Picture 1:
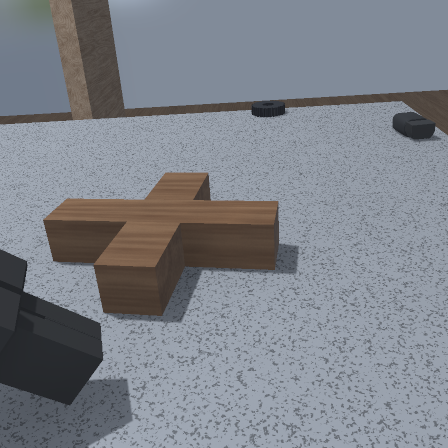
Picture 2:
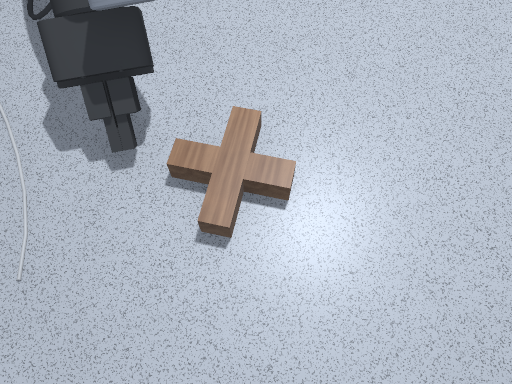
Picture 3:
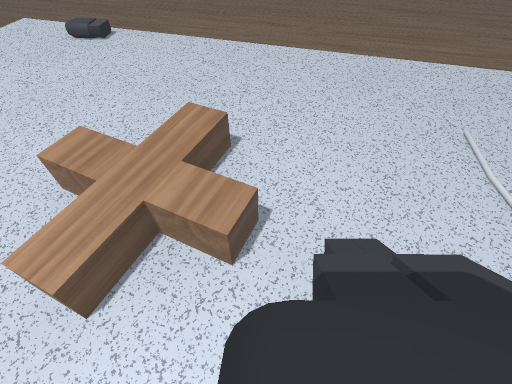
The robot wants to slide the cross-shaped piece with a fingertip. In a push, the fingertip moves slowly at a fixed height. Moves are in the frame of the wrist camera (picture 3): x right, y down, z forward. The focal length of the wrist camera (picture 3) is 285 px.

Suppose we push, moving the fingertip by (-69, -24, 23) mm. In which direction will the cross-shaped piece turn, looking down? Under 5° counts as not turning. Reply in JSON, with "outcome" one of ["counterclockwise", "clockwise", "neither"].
{"outcome": "neither"}

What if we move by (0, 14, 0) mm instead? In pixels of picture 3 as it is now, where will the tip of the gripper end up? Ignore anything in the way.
(349, 297)

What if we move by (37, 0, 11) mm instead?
(420, 257)
